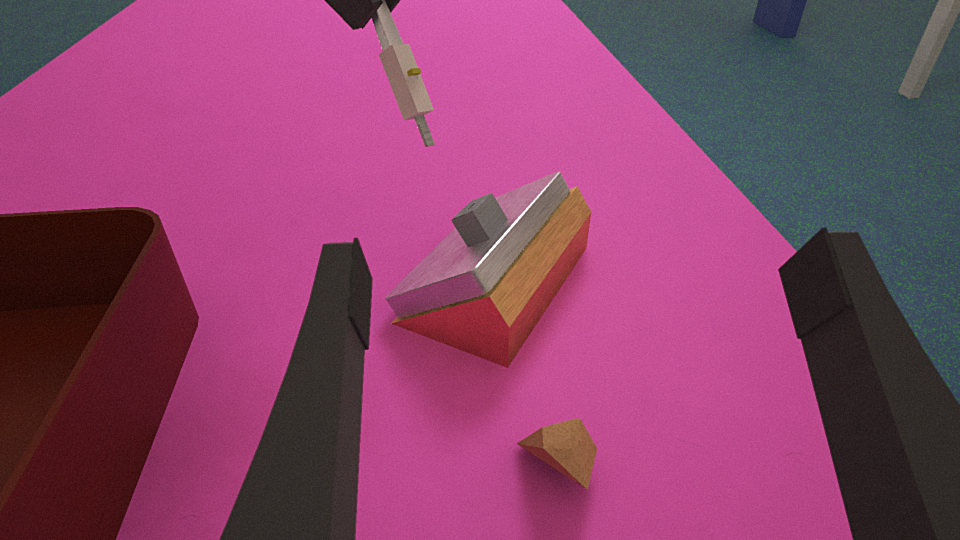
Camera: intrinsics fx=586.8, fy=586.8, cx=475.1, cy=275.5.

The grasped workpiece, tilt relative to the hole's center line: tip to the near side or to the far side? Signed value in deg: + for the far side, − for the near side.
-11
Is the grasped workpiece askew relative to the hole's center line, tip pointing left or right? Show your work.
Tip at [430, 145]
50 mm back along its center line: [386, 28]
If it were straight, that would be at [361, 34]
The difference has a component of 23.9 px right
At about 2.52 px/mm, that's 23.9 / 2.52 = 9.5 mm
Its tail end leans asin(9.5 / 50) = 11° that way, so its tip points left
So: left
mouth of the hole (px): [471, 205]
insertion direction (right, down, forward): [0.51, 0.81, 0.29]
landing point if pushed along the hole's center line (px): [468, 207]
